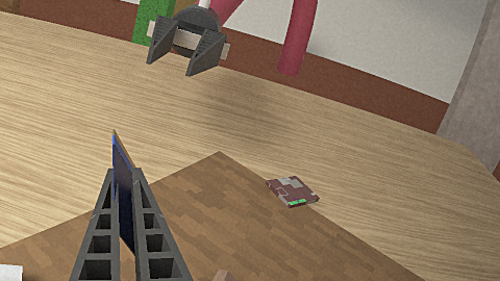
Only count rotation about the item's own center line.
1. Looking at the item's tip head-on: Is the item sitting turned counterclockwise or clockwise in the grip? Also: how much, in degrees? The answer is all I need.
Clockwise, 24°
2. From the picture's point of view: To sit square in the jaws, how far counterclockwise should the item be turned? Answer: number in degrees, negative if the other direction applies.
-24
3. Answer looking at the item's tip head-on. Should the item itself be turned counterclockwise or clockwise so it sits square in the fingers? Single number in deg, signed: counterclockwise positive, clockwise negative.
+24
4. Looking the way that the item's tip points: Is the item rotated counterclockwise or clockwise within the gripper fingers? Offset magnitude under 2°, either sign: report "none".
Counterclockwise
